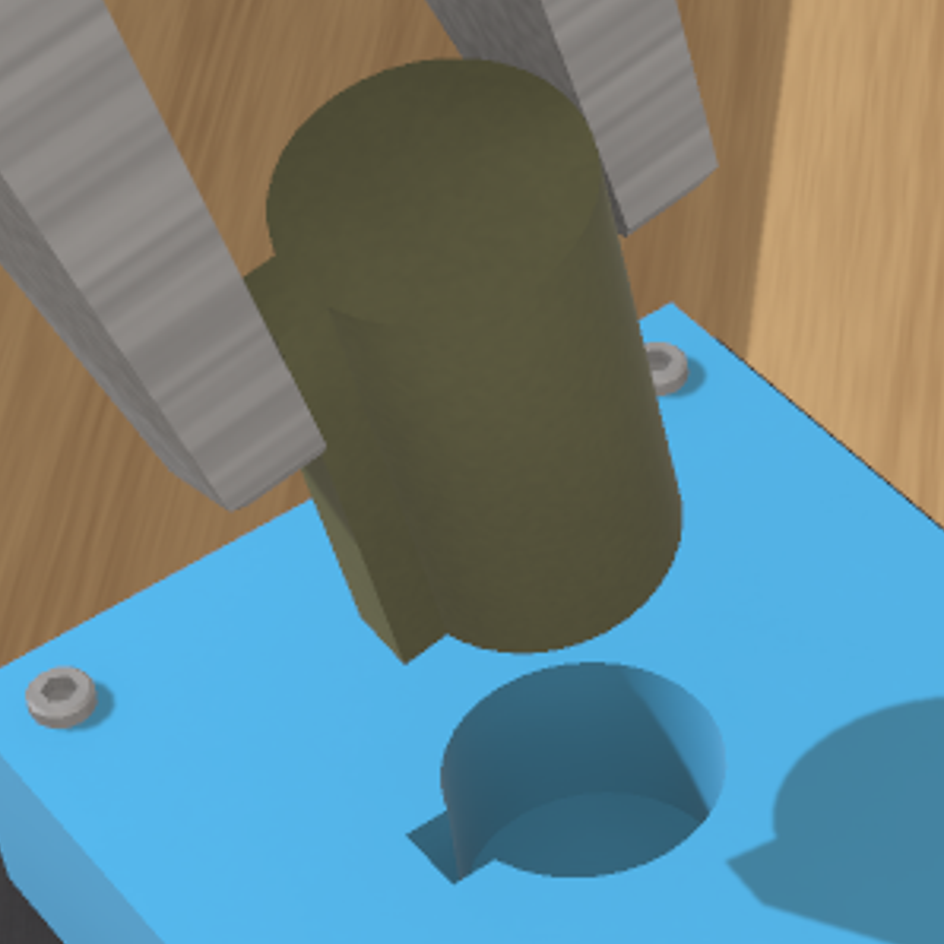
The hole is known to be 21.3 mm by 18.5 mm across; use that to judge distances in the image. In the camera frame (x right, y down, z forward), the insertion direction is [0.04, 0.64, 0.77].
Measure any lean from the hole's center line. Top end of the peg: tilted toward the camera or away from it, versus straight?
Toward
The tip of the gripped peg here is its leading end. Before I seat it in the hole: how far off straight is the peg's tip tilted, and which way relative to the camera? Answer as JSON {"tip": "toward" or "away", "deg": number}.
{"tip": "away", "deg": 11}
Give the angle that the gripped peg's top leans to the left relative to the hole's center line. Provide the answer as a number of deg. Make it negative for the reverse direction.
6
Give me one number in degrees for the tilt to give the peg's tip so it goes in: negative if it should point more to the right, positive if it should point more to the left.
+6°
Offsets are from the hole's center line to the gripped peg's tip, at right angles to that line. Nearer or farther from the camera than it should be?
farther
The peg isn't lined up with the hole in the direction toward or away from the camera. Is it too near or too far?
Too far
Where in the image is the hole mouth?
(583, 767)
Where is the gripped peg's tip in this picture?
(537, 528)
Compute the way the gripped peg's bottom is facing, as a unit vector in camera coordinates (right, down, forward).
[0.12, 0.48, 0.87]
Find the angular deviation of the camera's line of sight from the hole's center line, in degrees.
42°
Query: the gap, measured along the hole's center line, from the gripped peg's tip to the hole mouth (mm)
20.0 mm
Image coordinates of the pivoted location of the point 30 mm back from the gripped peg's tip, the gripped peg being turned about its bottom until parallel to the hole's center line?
(487, 130)
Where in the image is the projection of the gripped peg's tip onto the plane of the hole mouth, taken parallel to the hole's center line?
(564, 748)
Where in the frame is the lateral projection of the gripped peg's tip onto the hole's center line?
(557, 547)
